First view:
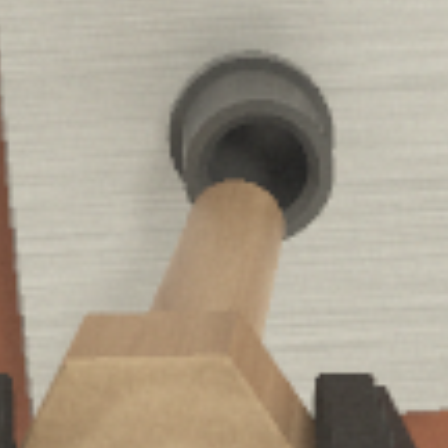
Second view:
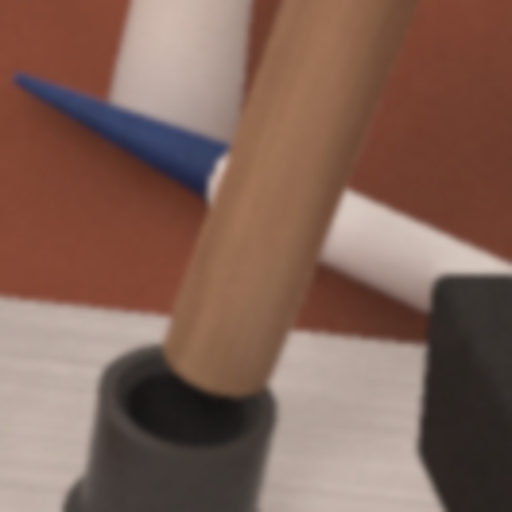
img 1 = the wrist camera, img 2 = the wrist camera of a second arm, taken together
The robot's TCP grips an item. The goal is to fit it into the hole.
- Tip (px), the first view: (236, 227)
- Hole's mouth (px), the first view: (259, 173)
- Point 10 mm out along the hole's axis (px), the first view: (263, 192)
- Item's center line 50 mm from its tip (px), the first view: (197, 353)
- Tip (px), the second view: (218, 357)
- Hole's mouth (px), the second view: (187, 399)
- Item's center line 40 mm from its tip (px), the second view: (318, 86)
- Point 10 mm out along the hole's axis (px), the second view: (200, 332)
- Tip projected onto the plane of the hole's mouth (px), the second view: (216, 364)
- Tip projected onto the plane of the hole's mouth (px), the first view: (235, 224)

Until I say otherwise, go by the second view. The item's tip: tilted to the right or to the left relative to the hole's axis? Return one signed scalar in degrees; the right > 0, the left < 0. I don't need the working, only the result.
-7.6

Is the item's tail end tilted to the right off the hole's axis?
Yes

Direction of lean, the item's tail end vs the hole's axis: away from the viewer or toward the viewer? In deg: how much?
Toward, 0.4°

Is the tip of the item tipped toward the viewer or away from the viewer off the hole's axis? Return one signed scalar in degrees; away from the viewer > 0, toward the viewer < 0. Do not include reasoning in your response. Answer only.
+0.4

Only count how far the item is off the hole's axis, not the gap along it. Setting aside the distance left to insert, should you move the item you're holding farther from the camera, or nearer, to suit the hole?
Nearer

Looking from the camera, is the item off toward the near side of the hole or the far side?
Far side

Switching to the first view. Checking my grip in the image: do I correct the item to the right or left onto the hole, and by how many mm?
Right, 5 mm
